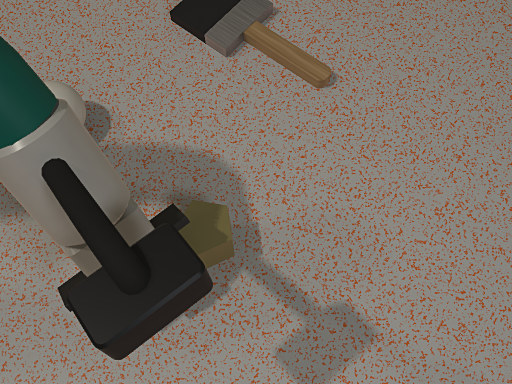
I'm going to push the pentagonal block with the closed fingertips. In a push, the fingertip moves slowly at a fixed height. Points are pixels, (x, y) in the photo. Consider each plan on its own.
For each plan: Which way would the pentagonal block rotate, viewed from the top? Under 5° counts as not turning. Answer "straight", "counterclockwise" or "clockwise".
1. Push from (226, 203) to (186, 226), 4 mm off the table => counterclockwise
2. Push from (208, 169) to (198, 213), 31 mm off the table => counterclockwise
